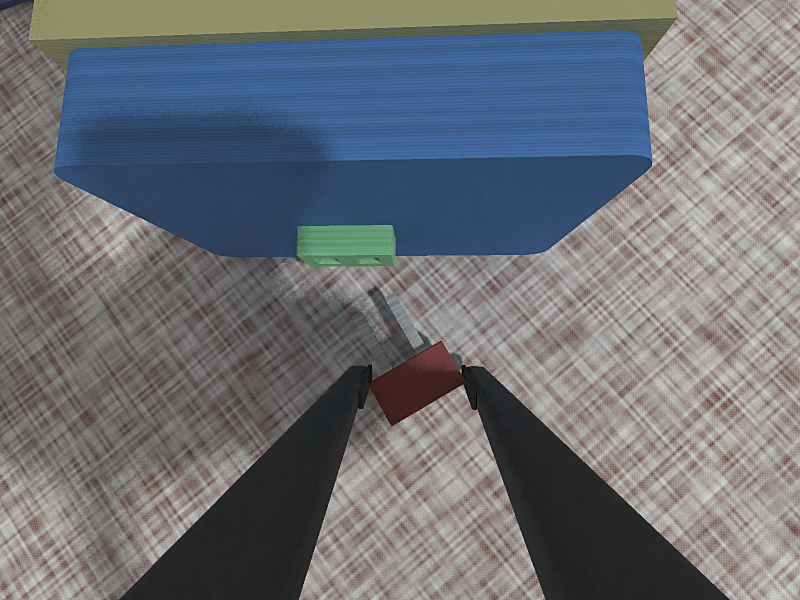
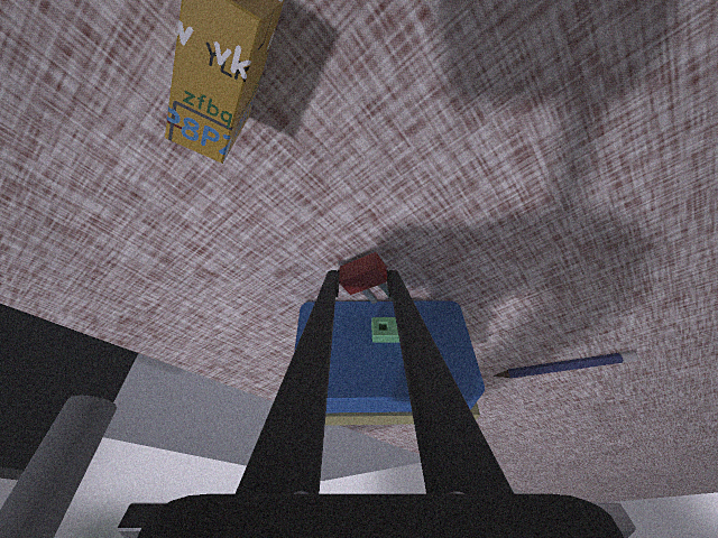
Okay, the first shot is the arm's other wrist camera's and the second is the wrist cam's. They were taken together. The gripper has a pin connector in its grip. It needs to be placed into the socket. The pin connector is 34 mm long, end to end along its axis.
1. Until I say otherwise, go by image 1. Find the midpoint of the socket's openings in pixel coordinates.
(348, 261)
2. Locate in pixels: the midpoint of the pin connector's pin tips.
(373, 305)
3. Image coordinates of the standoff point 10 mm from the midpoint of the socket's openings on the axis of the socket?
(347, 295)
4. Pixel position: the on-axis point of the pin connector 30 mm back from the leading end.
(421, 389)
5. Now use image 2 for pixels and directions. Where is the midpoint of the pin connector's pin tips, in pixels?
(383, 298)
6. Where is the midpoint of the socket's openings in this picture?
(392, 325)
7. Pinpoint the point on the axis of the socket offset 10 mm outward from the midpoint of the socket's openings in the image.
(394, 317)
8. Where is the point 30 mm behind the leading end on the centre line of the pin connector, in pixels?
(360, 271)
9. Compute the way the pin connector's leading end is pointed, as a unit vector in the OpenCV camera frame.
[0.50, 0.58, 0.64]
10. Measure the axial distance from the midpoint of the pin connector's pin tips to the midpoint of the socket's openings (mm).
11.0 mm
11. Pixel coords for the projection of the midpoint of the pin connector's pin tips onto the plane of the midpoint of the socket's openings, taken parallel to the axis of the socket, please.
(382, 308)
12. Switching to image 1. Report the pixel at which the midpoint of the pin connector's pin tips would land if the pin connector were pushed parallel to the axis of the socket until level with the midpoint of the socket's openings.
(373, 271)
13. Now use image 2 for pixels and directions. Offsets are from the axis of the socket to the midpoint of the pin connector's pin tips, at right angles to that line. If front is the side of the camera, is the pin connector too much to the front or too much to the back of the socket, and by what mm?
Too much to the back, 12.7 mm.
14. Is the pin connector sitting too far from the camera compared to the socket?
Yes
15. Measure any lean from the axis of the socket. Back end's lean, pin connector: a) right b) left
b
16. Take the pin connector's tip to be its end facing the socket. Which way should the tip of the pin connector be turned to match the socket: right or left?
Left
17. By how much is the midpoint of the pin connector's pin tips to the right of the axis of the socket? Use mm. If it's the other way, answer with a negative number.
-8.3
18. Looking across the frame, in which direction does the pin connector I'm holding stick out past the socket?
To the left.
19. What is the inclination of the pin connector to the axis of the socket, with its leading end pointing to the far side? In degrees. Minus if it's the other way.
7
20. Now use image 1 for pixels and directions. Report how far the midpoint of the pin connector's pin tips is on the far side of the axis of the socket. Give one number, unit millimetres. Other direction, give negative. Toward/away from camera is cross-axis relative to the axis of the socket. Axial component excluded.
13.1
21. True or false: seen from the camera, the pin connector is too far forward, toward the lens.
False
